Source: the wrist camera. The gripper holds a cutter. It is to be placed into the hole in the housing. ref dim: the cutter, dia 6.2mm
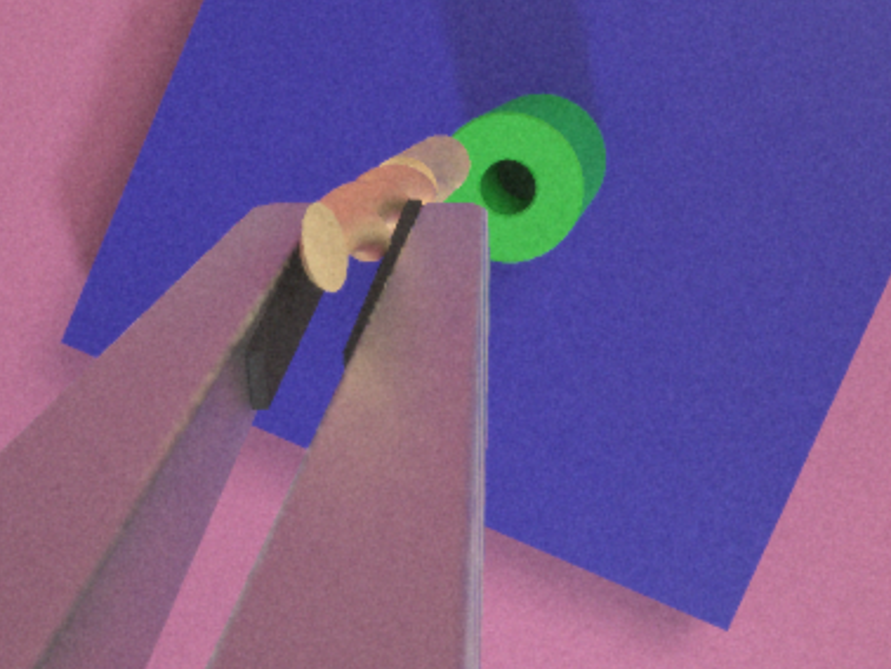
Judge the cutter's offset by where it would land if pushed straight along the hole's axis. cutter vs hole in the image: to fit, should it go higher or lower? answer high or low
low

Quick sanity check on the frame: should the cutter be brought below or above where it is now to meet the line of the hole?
Below

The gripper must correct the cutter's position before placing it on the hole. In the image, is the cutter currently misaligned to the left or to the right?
To the left

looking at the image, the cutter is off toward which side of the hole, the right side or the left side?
the left side

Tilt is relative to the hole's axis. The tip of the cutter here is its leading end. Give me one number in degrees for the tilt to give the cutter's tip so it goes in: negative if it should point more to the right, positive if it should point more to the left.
-4°
